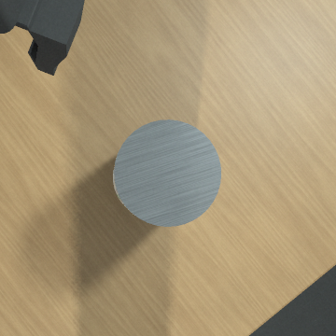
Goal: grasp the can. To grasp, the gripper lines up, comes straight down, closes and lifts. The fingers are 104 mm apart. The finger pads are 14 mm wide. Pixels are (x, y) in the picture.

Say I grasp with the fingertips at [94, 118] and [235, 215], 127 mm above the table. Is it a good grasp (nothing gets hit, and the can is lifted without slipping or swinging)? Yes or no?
No
